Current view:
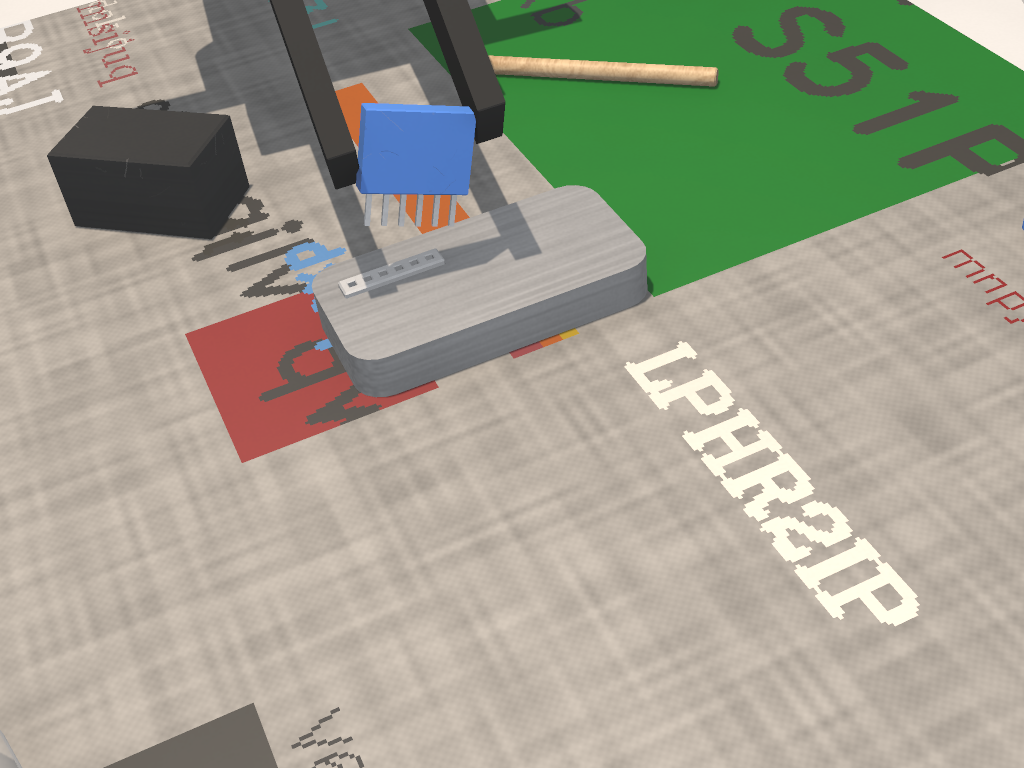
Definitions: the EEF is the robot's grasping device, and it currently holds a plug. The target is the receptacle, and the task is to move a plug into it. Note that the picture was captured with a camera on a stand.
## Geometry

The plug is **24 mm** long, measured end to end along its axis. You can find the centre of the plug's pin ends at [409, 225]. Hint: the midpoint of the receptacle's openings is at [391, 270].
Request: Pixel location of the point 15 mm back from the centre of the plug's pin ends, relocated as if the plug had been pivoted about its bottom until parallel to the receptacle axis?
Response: [397, 162]

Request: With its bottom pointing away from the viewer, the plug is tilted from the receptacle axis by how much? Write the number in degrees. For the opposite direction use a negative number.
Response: -14

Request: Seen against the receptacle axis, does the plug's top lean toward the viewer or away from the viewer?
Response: away

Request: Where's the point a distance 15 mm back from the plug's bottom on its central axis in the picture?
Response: [415, 153]

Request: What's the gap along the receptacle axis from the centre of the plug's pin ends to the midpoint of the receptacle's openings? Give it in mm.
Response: 12 mm

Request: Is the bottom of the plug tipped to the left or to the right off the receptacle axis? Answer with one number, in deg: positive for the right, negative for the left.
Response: -15

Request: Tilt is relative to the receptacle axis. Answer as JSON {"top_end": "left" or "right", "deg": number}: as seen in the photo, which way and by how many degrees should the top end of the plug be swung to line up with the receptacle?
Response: {"top_end": "left", "deg": 15}

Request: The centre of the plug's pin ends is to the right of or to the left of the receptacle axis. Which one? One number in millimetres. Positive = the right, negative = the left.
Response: 5

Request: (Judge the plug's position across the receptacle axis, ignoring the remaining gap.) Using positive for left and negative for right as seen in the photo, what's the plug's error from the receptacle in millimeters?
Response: -5 mm

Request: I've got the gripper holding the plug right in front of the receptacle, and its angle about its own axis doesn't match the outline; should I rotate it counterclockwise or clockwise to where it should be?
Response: Rotate it 7° counterclockwise.

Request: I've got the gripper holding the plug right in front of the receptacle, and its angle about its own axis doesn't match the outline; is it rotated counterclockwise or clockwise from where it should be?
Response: It's rotated 7° clockwise from where it should be.

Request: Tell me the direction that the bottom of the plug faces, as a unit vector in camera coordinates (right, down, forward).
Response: [-0.12, 0.89, 0.44]

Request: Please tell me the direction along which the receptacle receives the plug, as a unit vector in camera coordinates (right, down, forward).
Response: [0.10, 0.73, 0.68]

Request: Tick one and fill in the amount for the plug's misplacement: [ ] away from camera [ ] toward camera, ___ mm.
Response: Toward camera, 3 mm

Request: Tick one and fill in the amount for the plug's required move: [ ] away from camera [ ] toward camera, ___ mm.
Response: Away from camera, 3 mm
